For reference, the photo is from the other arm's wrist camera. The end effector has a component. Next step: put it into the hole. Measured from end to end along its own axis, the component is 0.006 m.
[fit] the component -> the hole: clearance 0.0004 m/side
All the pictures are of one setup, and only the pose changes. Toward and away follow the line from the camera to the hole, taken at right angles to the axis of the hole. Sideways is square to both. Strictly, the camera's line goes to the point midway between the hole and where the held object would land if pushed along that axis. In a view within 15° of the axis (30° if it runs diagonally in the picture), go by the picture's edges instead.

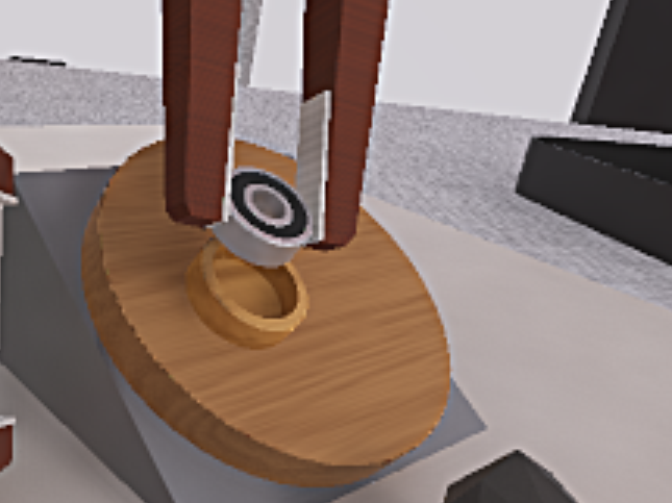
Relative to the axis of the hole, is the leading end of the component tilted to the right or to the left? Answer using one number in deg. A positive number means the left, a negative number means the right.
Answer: -1.0
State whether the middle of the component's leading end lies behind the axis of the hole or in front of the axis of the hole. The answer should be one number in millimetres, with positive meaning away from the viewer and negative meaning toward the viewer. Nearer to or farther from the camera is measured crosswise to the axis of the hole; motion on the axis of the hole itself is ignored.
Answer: -5
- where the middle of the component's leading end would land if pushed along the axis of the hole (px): (216, 269)

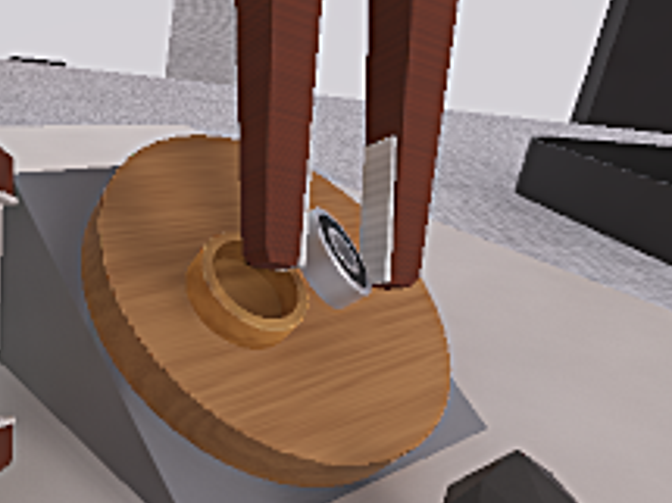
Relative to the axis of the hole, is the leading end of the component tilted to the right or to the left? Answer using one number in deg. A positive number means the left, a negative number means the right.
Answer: 15.9
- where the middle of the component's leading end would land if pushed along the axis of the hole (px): (283, 300)

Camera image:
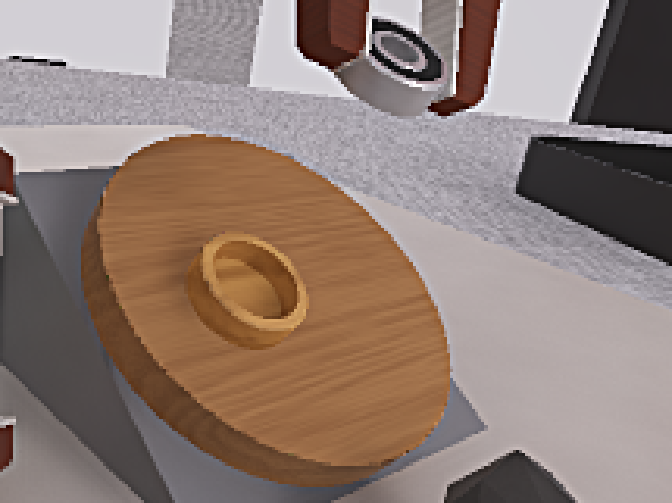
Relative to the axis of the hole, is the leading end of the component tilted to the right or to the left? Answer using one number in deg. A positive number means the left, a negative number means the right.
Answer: -4.0
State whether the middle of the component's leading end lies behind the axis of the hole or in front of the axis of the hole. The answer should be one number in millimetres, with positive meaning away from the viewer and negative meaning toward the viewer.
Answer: 9
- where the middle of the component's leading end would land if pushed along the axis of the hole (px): (252, 235)

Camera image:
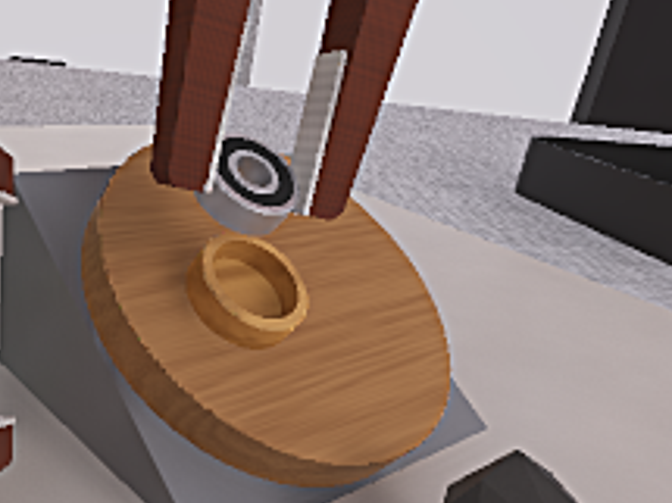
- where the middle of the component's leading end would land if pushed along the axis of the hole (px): (192, 253)
